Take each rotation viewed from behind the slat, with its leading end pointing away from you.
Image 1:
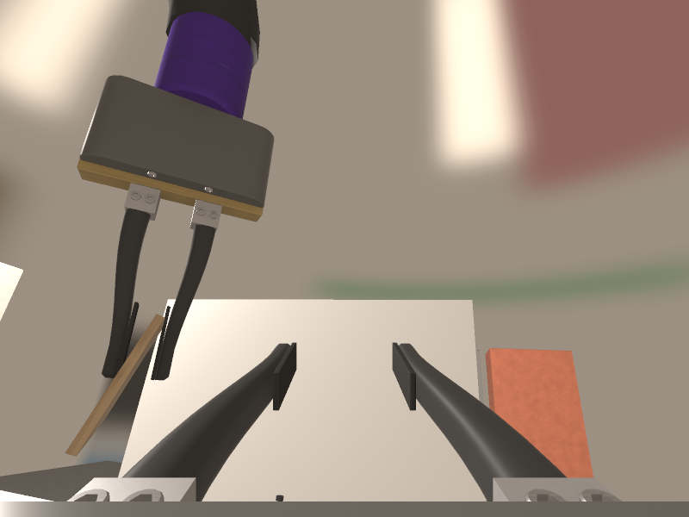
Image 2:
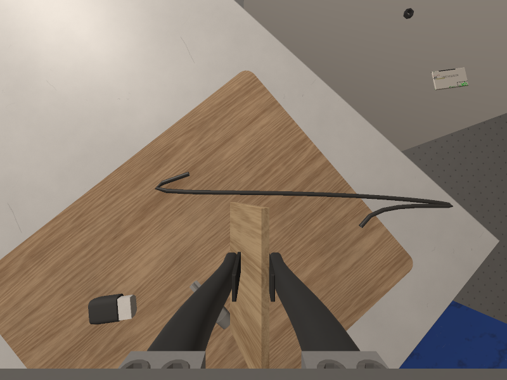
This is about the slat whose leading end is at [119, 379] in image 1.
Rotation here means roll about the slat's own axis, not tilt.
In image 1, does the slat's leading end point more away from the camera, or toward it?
Toward
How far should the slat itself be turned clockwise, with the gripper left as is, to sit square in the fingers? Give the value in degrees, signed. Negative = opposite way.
19
